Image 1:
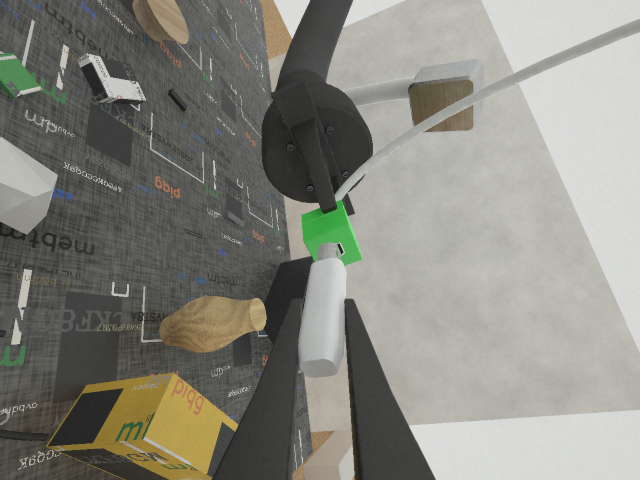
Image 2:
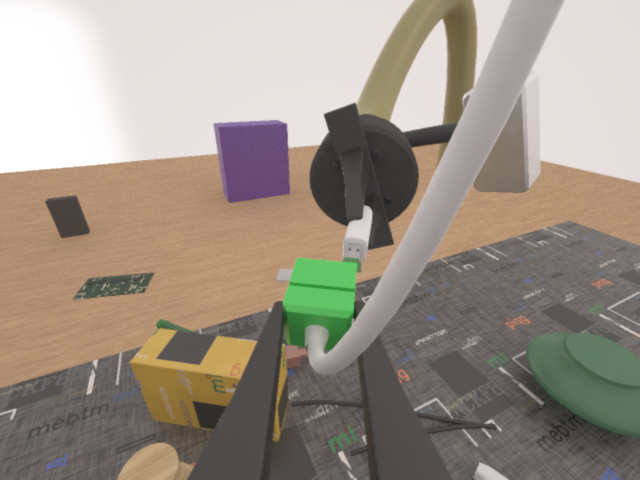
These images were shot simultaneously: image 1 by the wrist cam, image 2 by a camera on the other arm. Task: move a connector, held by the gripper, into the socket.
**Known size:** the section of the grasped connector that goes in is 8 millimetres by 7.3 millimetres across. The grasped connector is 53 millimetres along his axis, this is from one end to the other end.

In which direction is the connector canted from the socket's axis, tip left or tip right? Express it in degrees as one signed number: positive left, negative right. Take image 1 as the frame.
-10.1
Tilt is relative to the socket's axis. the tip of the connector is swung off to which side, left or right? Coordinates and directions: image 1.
right
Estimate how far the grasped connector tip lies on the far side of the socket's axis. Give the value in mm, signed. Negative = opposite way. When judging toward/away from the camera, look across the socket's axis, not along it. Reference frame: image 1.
-8.9
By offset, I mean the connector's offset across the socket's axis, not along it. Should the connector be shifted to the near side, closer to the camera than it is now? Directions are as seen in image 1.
No
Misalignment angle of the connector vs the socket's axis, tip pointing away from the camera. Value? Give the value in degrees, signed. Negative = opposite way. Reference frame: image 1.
2.0
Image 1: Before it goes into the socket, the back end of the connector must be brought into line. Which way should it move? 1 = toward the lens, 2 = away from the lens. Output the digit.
2
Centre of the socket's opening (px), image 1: (334, 250)
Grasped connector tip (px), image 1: (330, 250)
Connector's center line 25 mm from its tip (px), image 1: (326, 293)
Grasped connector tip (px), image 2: (351, 264)
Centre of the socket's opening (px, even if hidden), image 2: (326, 280)
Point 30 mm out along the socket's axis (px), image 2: (334, 234)
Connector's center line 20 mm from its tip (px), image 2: (356, 241)
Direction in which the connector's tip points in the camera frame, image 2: [-0.21, 0.46, -0.86]
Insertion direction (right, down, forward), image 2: [-0.14, 0.61, -0.78]
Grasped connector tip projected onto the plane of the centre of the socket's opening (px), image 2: (349, 282)
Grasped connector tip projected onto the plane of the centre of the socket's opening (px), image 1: (327, 236)
